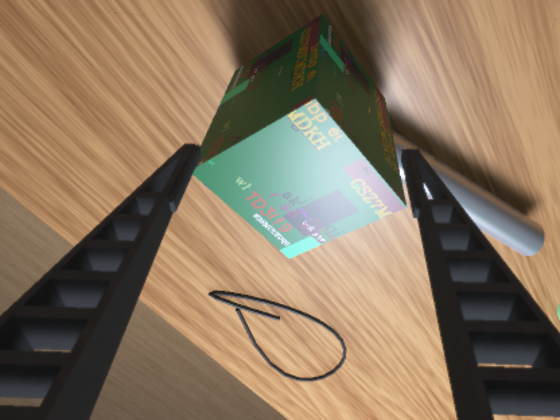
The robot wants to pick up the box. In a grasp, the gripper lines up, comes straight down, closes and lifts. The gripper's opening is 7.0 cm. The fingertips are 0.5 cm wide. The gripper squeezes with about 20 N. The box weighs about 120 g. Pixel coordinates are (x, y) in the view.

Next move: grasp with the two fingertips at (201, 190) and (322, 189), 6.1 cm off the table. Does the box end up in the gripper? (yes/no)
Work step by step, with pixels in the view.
Way in: a finger hits the box at (323, 233).
Answer: no
